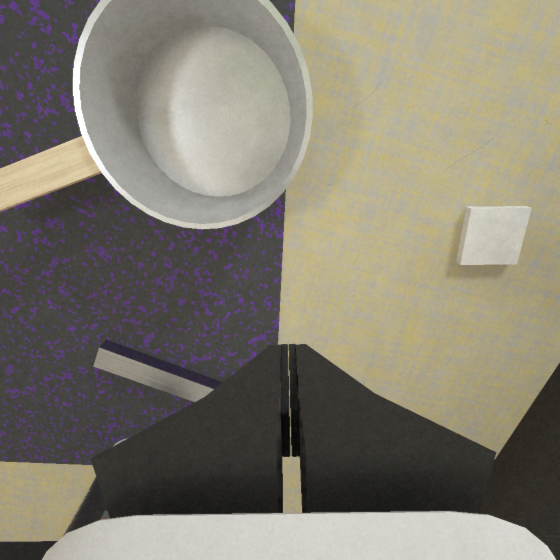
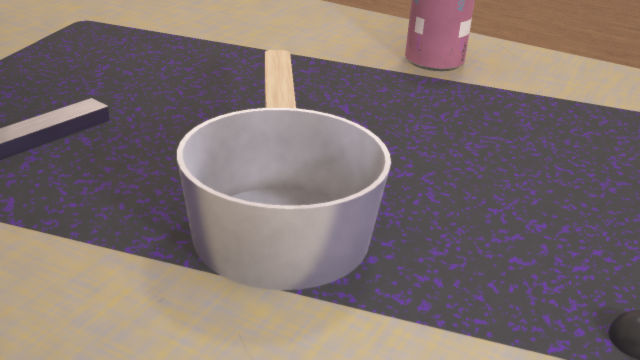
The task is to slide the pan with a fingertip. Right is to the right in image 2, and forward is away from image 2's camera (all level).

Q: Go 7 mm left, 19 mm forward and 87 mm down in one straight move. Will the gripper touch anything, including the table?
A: No.
